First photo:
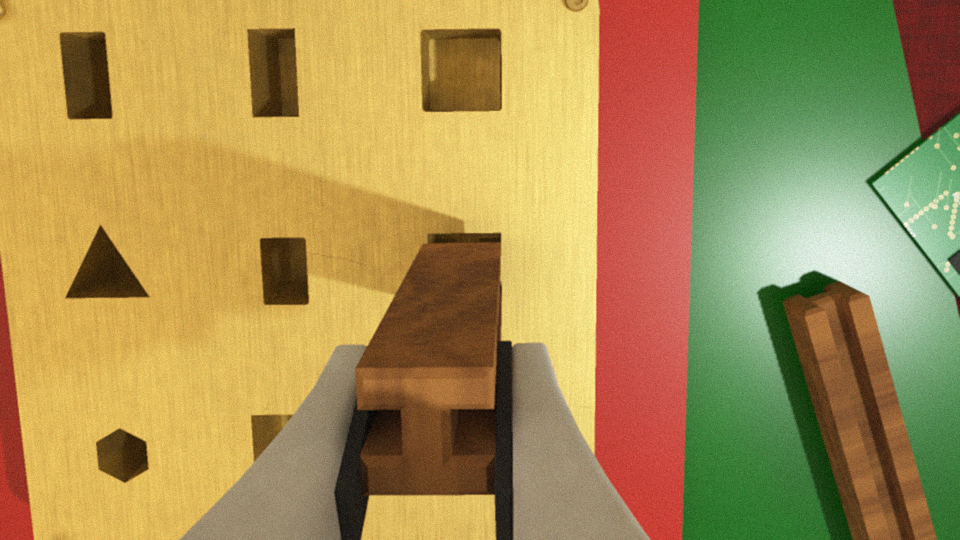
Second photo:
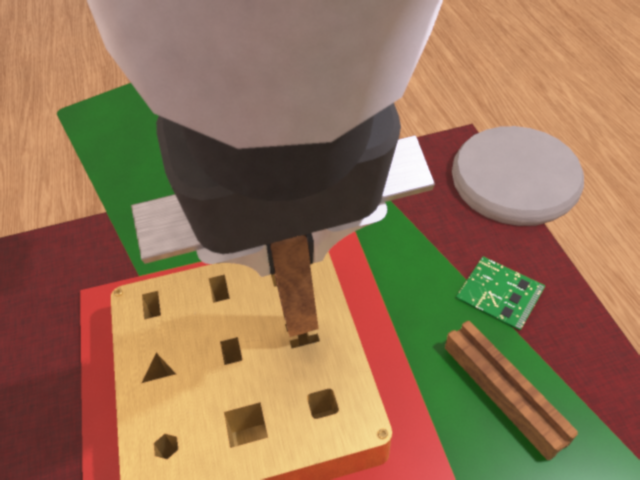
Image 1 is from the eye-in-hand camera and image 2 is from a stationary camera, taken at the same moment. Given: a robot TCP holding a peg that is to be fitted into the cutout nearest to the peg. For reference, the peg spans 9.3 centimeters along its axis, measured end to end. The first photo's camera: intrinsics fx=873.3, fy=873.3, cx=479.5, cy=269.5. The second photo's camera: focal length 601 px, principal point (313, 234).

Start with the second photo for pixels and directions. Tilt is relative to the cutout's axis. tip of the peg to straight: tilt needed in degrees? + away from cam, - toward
-2°

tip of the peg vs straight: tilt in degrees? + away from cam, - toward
+2°

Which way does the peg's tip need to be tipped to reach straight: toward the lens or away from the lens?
Toward the lens, by 2°.
